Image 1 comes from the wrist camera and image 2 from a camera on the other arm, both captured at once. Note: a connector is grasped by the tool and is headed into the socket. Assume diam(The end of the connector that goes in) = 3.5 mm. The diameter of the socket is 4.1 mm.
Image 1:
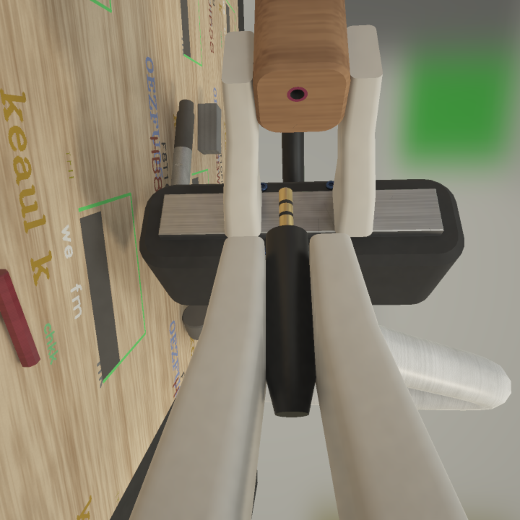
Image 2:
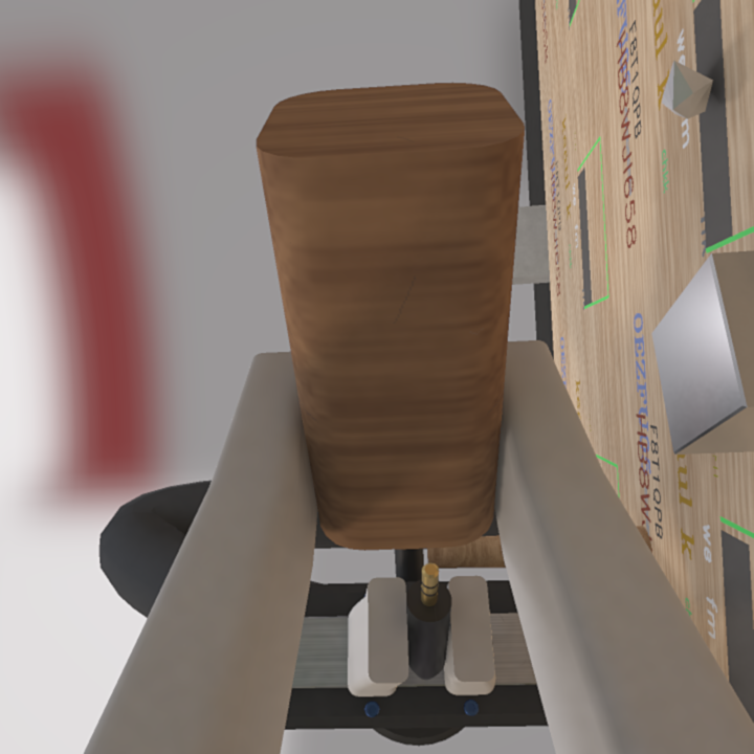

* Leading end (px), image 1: [285, 190]
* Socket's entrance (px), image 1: [297, 94]
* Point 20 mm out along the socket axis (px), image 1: [298, 153]
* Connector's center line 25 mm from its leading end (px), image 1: [287, 277]
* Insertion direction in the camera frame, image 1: [0.02, -0.94, 0.35]
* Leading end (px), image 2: [430, 569]
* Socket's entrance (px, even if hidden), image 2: [409, 465]
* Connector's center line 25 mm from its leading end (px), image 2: [428, 620]
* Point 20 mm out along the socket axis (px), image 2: [412, 540]
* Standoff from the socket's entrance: 32.6 mm
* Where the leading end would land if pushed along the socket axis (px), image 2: [429, 454]
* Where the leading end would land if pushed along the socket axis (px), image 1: [284, 88]
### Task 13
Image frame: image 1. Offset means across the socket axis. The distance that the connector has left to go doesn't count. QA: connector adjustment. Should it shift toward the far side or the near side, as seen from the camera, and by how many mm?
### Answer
Far side, 2.5 mm
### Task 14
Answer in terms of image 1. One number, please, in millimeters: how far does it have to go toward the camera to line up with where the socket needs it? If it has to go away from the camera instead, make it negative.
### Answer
-2.5 mm
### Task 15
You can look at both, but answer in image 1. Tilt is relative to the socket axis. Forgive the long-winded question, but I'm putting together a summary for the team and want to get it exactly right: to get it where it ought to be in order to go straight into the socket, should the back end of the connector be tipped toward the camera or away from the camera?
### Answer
Away
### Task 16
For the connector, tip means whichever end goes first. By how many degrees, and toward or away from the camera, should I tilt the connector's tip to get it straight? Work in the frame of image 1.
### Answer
8.8 degrees, toward the camera.
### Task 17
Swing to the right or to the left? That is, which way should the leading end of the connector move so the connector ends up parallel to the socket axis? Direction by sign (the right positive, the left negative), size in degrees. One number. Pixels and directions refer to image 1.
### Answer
1.2
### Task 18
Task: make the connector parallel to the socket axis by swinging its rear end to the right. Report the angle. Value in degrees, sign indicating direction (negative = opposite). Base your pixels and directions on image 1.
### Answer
-1.2
